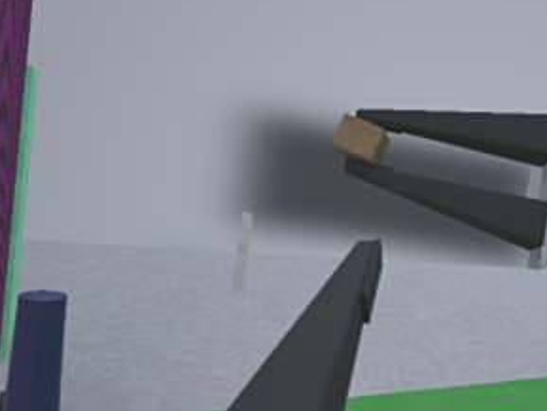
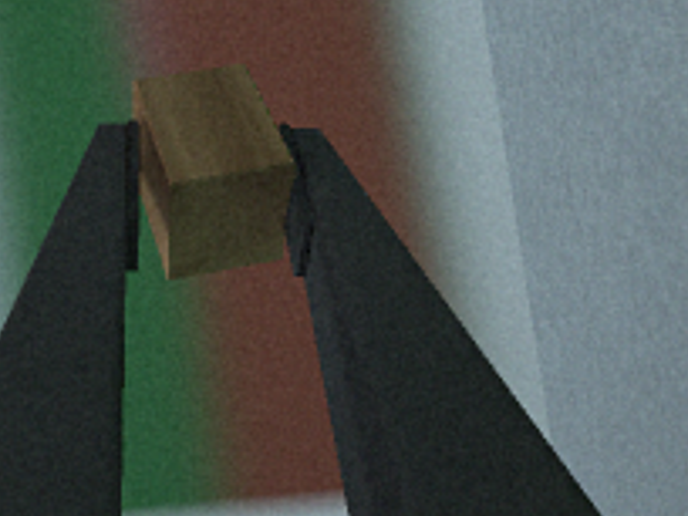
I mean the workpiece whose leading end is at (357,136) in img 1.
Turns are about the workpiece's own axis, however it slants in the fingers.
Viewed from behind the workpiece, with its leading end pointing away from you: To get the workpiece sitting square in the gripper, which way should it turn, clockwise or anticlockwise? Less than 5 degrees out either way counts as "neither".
Clockwise
